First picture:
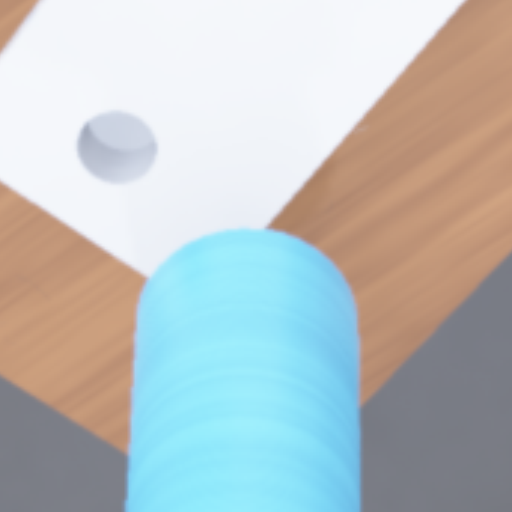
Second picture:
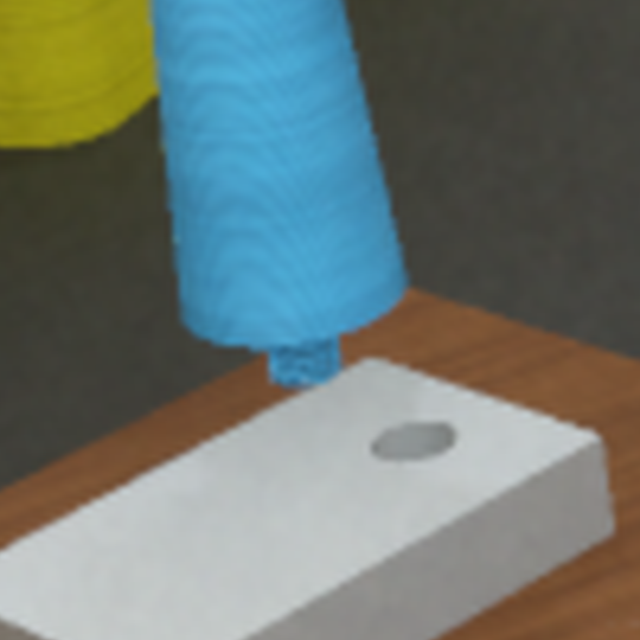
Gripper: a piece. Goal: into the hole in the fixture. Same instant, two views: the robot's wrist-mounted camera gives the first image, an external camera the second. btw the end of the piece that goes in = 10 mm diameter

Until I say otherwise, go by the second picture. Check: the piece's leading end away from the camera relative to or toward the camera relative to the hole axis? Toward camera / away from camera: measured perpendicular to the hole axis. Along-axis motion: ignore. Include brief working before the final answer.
The second picture: tip at (306, 372), hole at (414, 441)
The first picture: tip at (247, 282), hole at (116, 147)
Let g be the gap along the axis, d the offset away from the second picture's camera, and s the offset to the right in the second picture
s ≈ -12.3 mm
In the second picture it looks 11.2 mm out along the axis: 0.9 g + 0.44 d + 0.01 s = 11.2
In the first picture it looks 13.9 mm out along the axis: 0.44 g + 0.78 d + 0.45 s = 13.9
Solving: g = 0.6 mm, d = 24.6 mm
=> away
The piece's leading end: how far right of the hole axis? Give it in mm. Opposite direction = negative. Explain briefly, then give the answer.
Tip at (306, 372), hole at (414, 441)
Gap along the axis ≈ 0.3 mm
Pushed straight in, it lands at (307, 374)
Its miss has a component of 95.1 px left
Scale that way ≈ 7.71 px/mm
Offset = 95.1 / 7.71 = 12.3 mm
=> -12.3
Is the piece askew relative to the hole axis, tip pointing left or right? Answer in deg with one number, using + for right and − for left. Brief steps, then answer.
Tip at (306, 372)
50 mm back along its center line: (248, 23)
If it were straight, that would be at (248, 23)
The difference has a component of 0.0 px left
At about 7.82 px/mm, that's 0.0 / 7.82 = 0.0 mm
Its tail end leans asin(0.0 / 50) = 0° that way
=> 0
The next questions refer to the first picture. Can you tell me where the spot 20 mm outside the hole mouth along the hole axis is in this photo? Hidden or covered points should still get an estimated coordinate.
(98, 217)
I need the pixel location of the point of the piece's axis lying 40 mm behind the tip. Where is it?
(244, 471)
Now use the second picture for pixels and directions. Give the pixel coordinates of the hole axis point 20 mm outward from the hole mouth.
(392, 299)
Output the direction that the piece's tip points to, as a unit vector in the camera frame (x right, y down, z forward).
[0.14, 0.92, 0.38]
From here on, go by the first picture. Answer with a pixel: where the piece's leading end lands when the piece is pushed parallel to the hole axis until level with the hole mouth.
(247, 280)
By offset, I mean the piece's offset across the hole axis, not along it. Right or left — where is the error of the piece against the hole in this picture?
Right
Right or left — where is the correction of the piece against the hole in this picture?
Left
